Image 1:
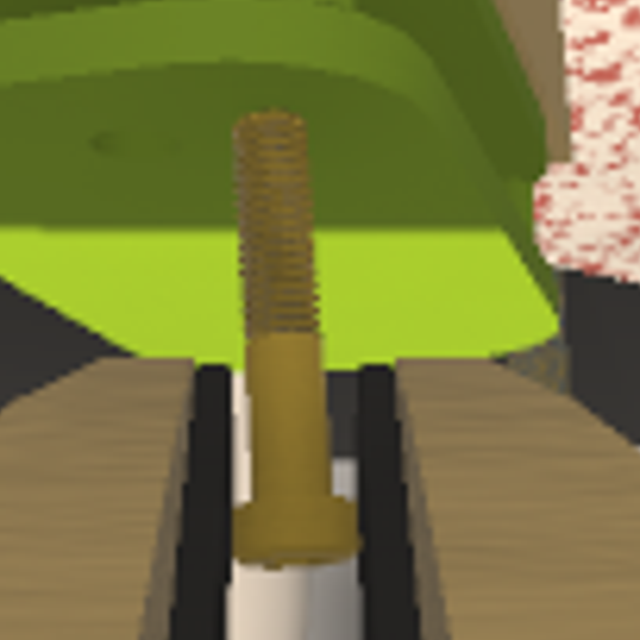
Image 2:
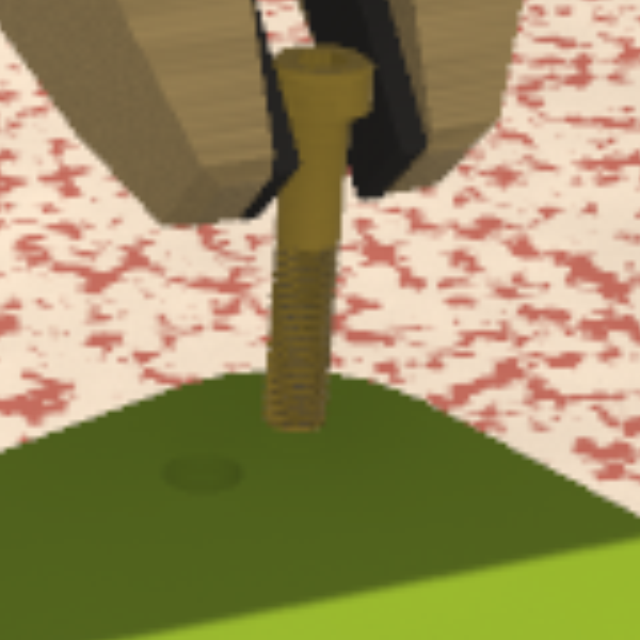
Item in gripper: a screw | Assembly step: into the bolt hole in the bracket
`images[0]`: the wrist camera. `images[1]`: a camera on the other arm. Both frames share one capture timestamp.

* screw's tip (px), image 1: [269, 124]
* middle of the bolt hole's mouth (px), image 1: [135, 145]
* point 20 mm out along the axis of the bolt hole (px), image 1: [123, 432]
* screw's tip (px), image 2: [293, 419]
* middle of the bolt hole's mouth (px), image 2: [202, 473]
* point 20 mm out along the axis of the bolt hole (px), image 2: [204, 227]
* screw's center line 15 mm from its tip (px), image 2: [307, 236]
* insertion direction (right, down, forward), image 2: [0.05, 0.86, 0.51]
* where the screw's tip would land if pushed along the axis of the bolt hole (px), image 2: [293, 423]
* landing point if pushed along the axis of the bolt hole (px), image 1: [269, 120]
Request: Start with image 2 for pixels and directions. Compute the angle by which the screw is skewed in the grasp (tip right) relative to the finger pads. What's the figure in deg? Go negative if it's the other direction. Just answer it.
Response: -4
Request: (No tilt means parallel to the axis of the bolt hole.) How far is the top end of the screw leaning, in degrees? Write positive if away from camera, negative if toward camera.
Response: +3°
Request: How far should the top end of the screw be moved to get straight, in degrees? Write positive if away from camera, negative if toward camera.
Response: -3°
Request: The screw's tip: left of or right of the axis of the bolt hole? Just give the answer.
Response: right
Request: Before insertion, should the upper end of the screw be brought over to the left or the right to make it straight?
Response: left
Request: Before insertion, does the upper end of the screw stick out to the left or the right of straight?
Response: right
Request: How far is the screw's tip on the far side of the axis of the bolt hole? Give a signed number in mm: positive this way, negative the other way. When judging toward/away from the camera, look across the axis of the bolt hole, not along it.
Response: 8
